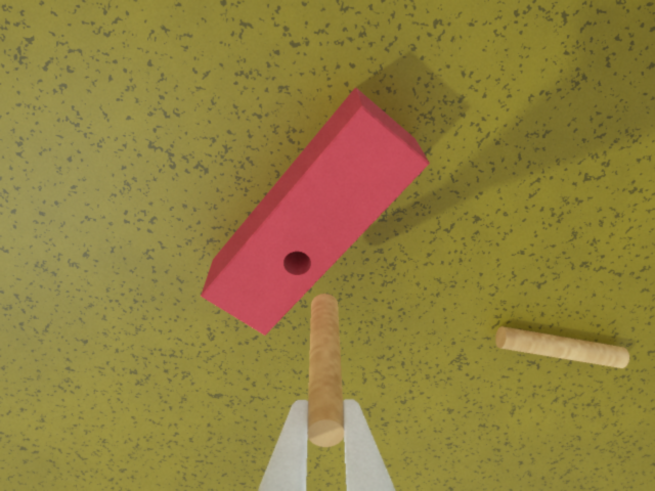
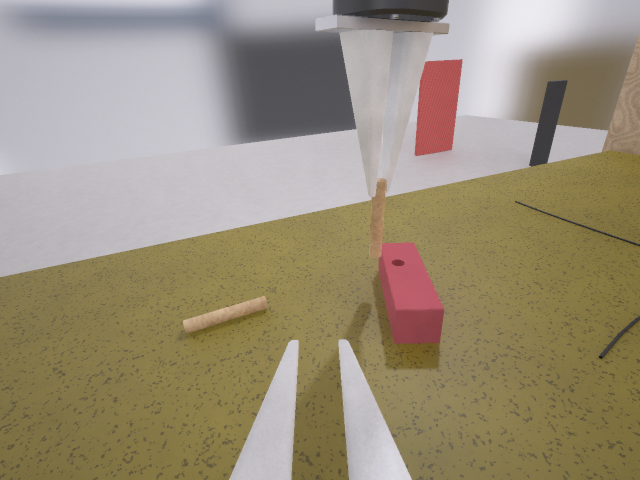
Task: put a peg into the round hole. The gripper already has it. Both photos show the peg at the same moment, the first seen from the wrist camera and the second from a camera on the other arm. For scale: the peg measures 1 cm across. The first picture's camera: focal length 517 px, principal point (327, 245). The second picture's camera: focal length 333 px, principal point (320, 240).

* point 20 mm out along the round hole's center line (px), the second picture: (399, 240)
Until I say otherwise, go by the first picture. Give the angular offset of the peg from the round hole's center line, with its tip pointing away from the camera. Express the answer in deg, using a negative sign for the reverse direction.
2
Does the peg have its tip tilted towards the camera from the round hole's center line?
no
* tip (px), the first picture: (324, 305)
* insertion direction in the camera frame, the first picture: [-0.03, -0.48, 0.88]
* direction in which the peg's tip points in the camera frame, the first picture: [-0.01, -0.45, 0.89]
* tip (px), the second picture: (375, 254)
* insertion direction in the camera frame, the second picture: [0.06, 0.89, 0.45]
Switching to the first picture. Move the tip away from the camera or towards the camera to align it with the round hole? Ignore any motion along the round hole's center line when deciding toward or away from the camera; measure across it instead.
towards
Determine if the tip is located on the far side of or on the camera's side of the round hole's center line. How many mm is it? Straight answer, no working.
far side, 15 mm
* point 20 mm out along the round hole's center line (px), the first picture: (295, 293)
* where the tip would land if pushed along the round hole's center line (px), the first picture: (324, 298)
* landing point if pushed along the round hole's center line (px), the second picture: (374, 259)
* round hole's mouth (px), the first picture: (297, 263)
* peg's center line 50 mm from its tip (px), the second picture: (378, 195)
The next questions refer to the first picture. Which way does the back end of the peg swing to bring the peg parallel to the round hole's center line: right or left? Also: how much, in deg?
right, 1°
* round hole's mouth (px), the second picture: (398, 262)
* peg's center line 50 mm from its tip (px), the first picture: (325, 401)
